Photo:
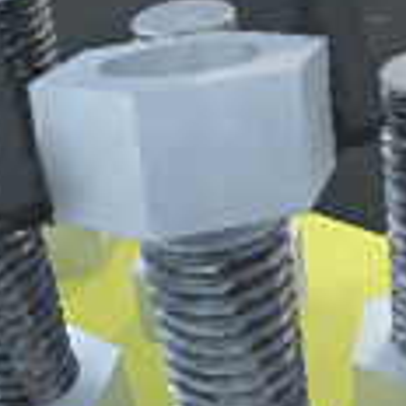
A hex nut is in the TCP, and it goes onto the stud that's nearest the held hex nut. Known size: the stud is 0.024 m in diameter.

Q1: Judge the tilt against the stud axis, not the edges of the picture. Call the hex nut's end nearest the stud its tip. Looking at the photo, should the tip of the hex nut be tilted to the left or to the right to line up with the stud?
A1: To the right.
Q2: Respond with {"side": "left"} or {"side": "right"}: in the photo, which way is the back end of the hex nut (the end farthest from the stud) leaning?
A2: {"side": "right"}
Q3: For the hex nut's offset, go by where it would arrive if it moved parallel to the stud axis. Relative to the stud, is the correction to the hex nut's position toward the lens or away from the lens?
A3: Away from the lens
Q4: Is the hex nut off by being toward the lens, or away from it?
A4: Toward the lens, 3.0 mm.
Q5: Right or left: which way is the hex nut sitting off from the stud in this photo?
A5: left
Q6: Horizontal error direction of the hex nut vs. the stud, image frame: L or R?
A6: L
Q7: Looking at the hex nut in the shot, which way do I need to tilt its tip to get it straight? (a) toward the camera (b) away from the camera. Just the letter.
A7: b
